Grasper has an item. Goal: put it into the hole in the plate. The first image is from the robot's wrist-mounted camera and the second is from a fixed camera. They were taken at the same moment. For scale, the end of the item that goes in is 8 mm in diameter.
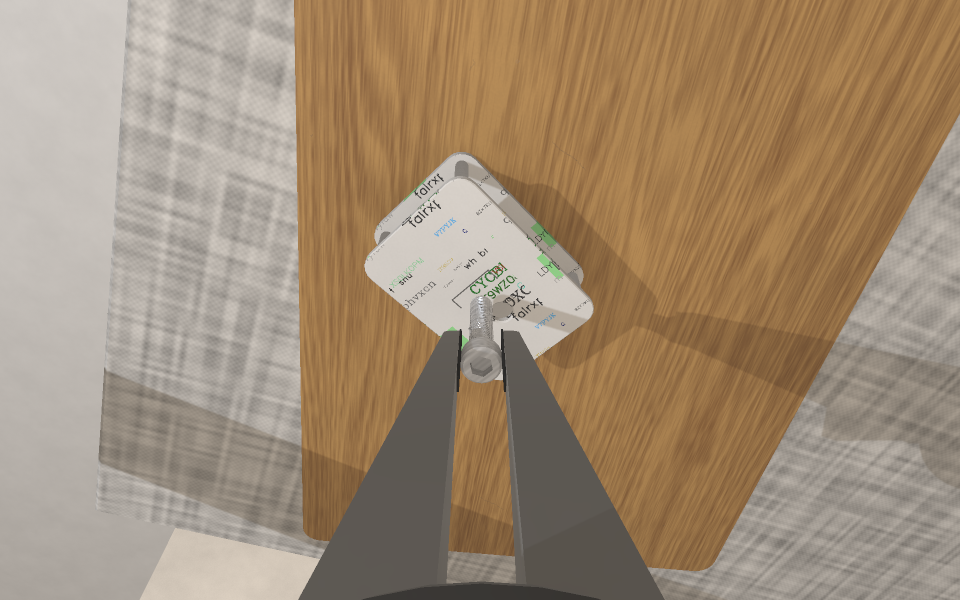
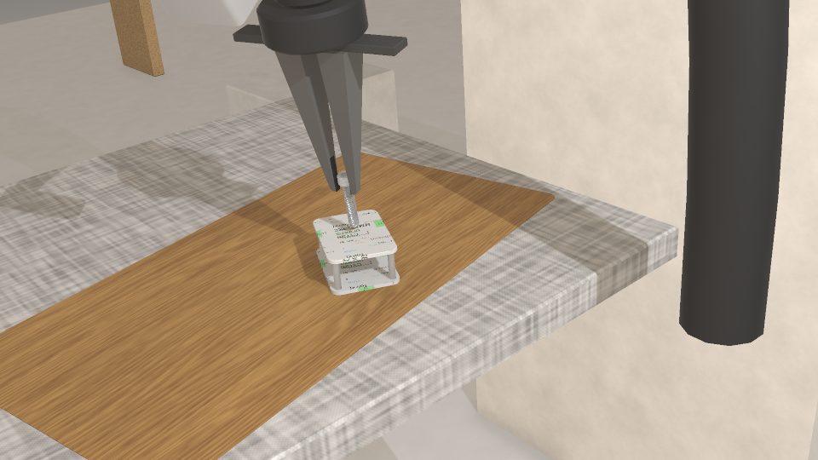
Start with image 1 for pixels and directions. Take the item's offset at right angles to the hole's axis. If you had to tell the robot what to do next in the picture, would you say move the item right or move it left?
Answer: I'd say move it right.
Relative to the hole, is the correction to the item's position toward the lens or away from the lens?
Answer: Away from the lens
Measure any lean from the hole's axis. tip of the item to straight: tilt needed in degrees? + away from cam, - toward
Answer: -8°
